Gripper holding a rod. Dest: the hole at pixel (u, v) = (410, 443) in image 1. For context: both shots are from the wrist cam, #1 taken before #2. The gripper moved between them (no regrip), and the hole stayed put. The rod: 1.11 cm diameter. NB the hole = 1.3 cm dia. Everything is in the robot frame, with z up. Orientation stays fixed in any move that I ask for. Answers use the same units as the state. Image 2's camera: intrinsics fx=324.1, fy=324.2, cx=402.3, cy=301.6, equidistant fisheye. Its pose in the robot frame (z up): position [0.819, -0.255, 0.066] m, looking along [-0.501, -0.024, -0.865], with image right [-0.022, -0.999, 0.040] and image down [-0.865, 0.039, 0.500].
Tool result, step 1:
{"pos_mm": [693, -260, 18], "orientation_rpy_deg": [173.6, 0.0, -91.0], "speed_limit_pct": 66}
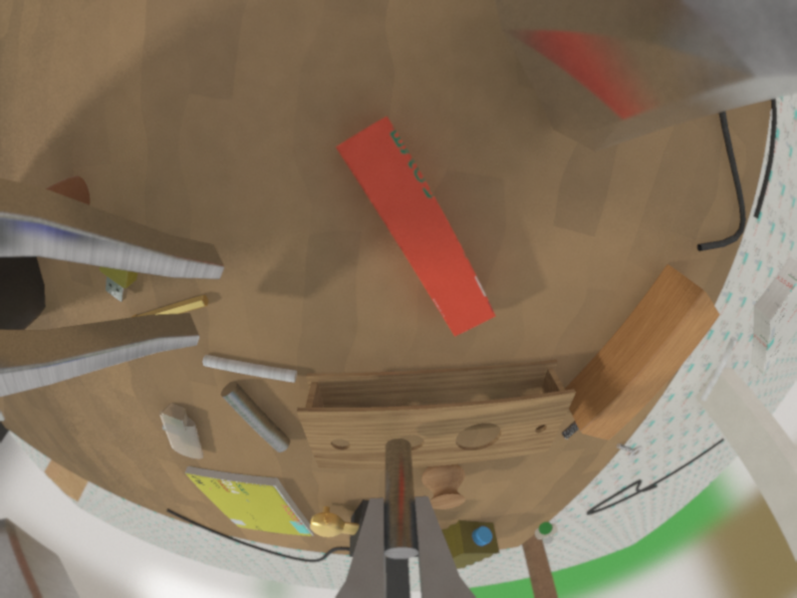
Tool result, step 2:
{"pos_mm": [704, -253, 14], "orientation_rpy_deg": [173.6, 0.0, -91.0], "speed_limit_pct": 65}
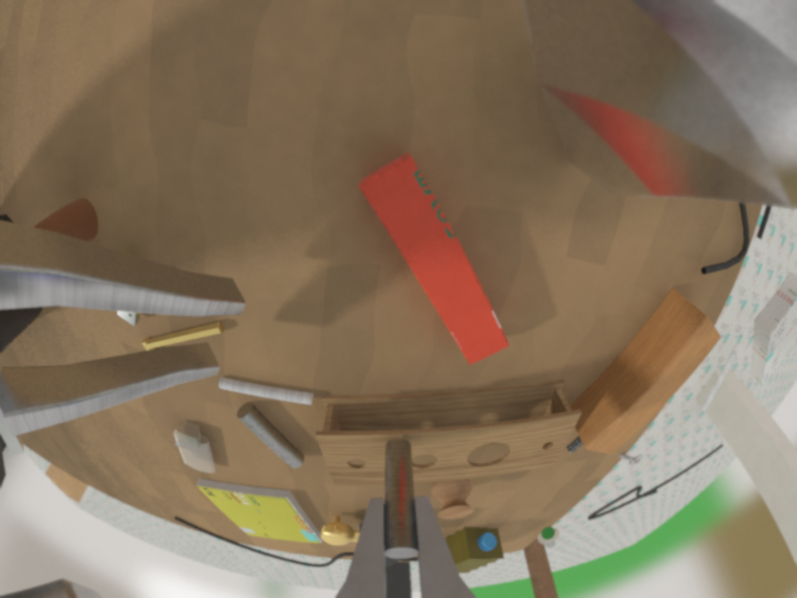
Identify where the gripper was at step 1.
[693, -260, 18]
